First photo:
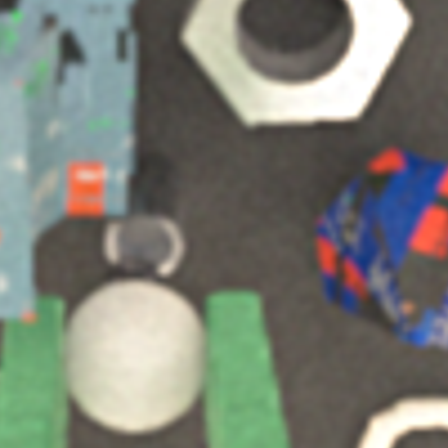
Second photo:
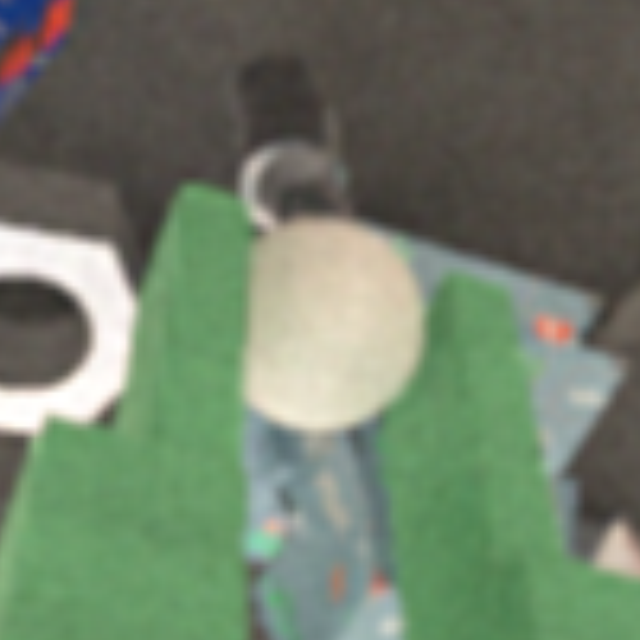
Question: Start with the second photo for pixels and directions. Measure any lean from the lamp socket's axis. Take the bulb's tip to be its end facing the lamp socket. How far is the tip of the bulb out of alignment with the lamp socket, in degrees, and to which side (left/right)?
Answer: 5 degrees, right
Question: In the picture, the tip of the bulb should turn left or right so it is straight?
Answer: left
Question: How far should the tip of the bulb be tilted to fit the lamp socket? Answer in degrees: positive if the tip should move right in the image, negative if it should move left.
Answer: -5°
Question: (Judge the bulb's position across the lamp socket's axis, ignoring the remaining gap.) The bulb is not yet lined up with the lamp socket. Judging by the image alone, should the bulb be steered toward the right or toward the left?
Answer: Toward the left
